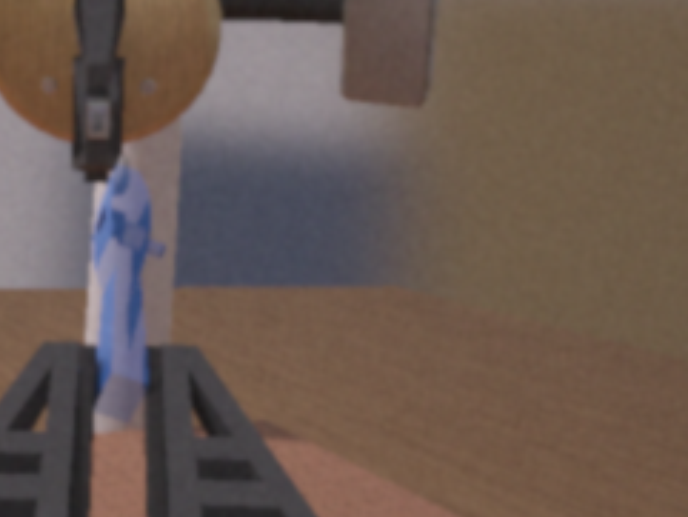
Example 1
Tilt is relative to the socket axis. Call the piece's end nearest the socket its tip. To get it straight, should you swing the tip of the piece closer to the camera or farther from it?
farther
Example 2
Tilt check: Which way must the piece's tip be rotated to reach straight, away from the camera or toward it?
The tip must be rotated 11° away from the camera.
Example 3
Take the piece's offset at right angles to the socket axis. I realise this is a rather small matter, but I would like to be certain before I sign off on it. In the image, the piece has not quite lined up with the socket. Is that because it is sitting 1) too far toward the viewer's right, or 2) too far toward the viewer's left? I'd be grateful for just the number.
1
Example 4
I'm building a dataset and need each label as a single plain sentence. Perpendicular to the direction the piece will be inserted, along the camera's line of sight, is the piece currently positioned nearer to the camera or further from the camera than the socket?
It is positioned further from the camera.
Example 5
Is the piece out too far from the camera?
Yes
